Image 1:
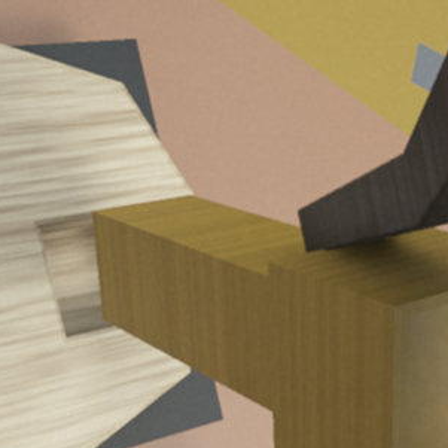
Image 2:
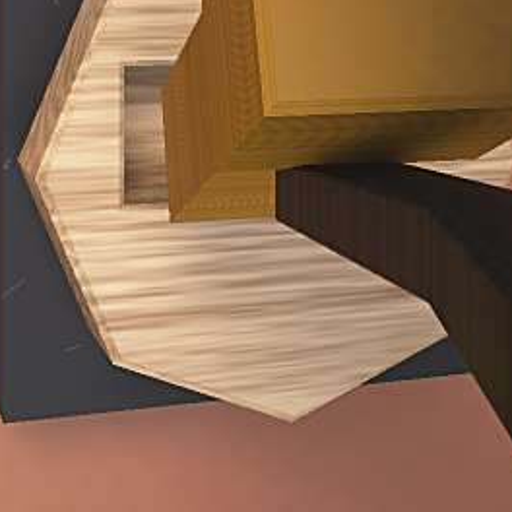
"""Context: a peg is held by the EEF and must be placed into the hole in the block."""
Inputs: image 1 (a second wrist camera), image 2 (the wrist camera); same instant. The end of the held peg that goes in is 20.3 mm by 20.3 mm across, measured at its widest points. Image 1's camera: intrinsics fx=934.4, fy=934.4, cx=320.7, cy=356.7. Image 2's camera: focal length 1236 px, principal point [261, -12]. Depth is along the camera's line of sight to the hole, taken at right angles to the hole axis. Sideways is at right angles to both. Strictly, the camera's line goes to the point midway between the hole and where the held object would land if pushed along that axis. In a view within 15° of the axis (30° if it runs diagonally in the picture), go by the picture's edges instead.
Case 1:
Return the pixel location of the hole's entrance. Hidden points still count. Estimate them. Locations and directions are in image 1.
[107, 270]
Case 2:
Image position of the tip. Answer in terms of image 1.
[147, 256]
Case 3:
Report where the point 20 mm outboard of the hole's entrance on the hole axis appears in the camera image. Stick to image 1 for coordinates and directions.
[142, 259]
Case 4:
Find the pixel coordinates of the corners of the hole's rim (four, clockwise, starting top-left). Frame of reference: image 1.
[39, 224], [146, 207], [171, 313], [67, 337]
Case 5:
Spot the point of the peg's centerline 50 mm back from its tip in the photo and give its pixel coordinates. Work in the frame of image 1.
[315, 325]
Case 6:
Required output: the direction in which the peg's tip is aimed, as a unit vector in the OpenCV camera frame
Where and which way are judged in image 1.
[-0.63, -0.28, 0.72]
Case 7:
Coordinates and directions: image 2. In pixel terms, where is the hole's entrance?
[192, 133]
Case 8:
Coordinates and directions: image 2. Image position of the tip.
[231, 152]
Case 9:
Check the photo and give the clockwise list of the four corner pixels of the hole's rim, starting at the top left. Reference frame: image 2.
[125, 66], [257, 63], [257, 198], [125, 205]
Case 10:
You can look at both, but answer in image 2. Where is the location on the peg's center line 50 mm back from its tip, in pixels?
[314, 57]
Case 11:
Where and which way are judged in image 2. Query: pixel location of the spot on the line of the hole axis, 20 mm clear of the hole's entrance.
[226, 148]
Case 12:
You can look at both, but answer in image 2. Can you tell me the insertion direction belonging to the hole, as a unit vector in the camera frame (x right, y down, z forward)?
[-0.31, 0.00, 0.95]
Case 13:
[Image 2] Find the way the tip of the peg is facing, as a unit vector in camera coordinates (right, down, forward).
[-0.21, 0.34, 0.92]
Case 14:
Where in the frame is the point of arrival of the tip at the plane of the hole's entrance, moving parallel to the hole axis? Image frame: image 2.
[193, 135]
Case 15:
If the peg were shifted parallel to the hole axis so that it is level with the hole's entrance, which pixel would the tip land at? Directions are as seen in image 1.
[107, 269]
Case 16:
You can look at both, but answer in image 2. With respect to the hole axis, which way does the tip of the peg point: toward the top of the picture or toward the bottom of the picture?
Down
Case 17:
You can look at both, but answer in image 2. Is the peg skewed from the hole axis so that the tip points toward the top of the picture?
No
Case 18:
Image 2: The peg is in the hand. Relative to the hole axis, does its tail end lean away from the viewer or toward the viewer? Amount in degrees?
Toward, 13 deg
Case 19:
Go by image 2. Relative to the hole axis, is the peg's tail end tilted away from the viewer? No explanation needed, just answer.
No
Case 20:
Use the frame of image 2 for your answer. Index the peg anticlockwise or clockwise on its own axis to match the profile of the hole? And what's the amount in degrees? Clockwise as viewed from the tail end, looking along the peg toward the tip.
0 deg
